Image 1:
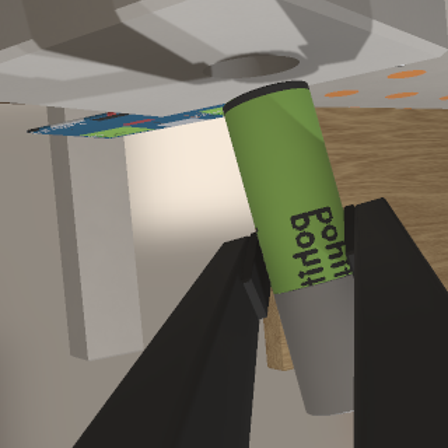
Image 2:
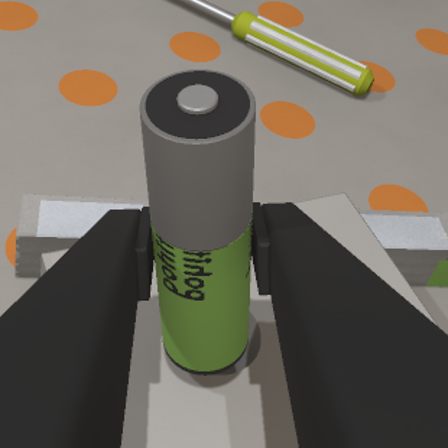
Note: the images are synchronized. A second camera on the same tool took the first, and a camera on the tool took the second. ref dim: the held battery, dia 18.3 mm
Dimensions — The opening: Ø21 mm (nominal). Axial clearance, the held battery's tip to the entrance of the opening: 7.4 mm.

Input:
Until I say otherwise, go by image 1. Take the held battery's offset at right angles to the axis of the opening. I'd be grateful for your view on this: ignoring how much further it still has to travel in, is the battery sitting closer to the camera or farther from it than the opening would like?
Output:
closer
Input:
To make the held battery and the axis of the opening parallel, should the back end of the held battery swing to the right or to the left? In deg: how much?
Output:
Left, 10 degrees
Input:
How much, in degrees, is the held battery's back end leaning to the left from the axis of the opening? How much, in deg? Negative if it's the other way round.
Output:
-10
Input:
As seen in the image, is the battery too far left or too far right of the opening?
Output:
Too far right
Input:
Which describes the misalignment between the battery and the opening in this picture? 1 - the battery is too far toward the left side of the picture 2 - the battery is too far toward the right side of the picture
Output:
2
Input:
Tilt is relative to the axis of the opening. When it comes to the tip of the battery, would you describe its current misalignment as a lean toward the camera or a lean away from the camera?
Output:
Away
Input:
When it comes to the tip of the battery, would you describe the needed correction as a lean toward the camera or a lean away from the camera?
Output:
Toward
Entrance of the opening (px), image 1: (250,67)
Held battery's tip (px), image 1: (264,95)
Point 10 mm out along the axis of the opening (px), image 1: (255,114)
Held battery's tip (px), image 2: (205,336)
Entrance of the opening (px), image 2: (216,332)
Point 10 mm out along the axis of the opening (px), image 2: (224,306)
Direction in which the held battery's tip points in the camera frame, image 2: [0.00, 0.77, 0.64]
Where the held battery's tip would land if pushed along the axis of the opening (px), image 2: (200,356)
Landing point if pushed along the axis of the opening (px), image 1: (261,59)
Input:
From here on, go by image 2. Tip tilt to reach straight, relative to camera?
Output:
3° toward the camera.
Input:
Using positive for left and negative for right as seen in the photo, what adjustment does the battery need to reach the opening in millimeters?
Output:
-1.9 mm
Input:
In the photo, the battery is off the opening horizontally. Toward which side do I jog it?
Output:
The right side
